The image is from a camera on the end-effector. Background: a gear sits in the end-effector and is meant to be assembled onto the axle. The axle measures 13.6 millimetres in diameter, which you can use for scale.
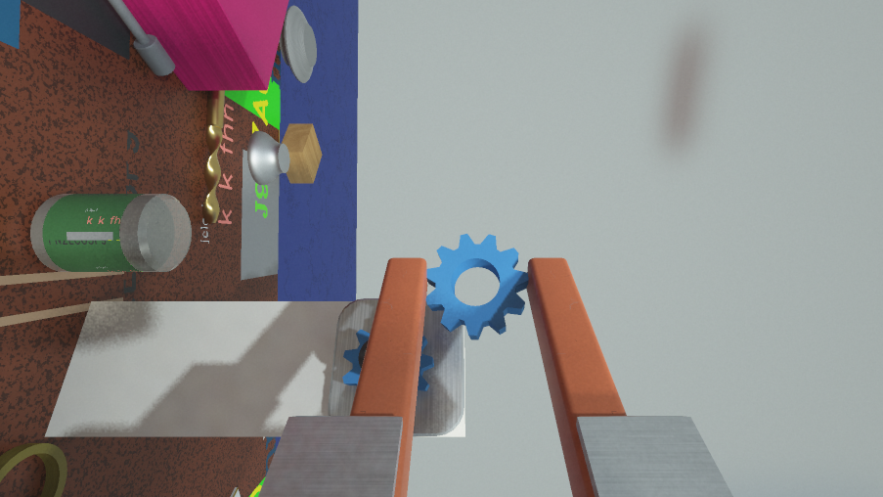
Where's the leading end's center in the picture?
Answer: (477, 289)
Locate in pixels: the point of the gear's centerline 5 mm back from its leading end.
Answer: (476, 285)
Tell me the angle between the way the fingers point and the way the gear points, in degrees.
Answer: 52
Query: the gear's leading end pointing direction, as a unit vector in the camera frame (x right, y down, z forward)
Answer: [0.11, 0.38, 0.92]
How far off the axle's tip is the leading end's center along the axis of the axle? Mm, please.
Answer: Hard to tell from nearly end-on: about 0 to 10 mm. A side view would settle it.
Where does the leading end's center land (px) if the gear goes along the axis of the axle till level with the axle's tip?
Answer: (476, 292)
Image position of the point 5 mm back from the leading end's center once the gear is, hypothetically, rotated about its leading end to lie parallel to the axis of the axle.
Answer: (478, 285)
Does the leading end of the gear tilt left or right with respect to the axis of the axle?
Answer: right
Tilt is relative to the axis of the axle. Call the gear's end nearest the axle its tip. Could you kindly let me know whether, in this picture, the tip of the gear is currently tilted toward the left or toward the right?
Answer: The tip is tilted toward the right.
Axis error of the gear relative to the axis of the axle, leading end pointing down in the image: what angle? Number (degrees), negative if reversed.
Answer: -1
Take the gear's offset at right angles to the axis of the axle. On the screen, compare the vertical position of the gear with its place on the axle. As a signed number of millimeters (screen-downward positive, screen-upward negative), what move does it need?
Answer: +21.3 mm
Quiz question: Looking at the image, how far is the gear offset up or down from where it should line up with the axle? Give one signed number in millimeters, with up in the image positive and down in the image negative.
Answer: +21.3 mm
